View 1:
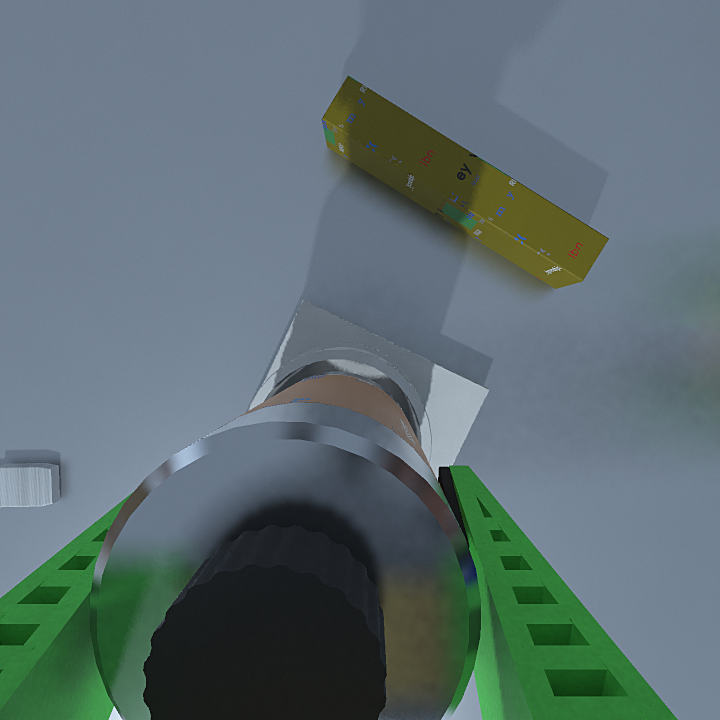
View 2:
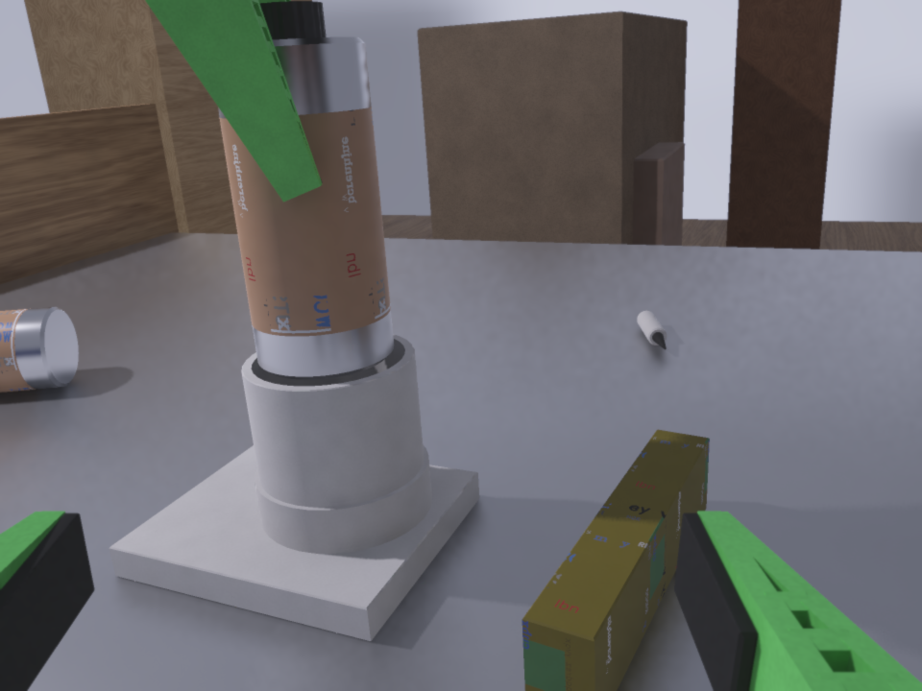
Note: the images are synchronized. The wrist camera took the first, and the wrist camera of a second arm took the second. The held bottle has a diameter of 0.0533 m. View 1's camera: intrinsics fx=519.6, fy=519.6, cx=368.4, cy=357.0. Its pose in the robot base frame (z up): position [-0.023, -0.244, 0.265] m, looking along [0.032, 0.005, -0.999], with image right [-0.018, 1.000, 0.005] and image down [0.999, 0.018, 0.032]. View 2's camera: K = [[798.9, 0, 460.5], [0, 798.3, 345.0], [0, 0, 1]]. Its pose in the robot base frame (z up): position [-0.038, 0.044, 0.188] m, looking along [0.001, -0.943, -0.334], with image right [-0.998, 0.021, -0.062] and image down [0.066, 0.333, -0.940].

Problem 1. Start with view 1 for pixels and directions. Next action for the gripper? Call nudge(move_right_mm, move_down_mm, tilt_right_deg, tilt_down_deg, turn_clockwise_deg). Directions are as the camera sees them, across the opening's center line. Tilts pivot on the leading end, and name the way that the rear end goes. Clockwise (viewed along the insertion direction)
nudge(0.0, -0.7, 0, 0, 0)
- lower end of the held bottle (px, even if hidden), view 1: (337, 445)
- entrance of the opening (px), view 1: (337, 443)
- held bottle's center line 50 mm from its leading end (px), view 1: (325, 484)
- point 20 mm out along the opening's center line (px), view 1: (333, 456)
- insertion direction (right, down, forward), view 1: [0.00, -0.03, 1.00]
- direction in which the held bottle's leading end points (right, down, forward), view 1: [0.00, -0.03, 1.00]
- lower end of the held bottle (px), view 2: (327, 356)
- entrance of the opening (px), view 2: (329, 356)
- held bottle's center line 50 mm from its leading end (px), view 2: (311, 231)
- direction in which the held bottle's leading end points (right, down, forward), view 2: [0.06, 0.94, 0.33]
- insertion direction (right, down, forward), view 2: [0.06, 0.94, 0.33]
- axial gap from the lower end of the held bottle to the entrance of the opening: 0 mm
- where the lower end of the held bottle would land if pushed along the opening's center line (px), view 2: (327, 357)
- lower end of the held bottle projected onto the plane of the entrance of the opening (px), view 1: (337, 445)
